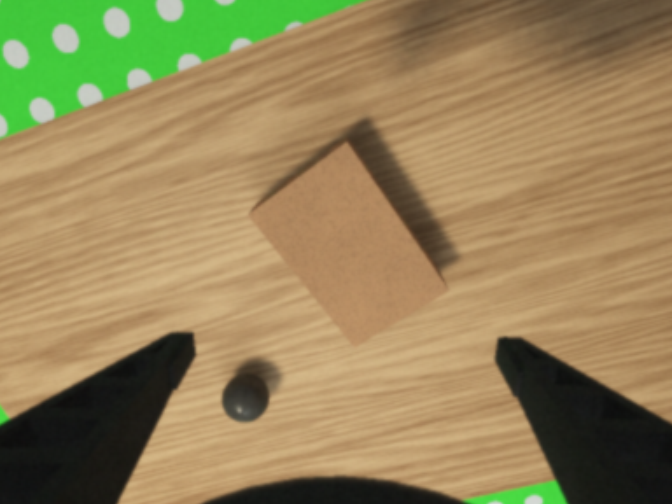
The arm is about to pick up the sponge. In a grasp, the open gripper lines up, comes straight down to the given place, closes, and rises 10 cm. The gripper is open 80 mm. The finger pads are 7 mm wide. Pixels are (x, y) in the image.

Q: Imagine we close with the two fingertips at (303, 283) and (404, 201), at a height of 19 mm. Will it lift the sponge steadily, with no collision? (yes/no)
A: yes
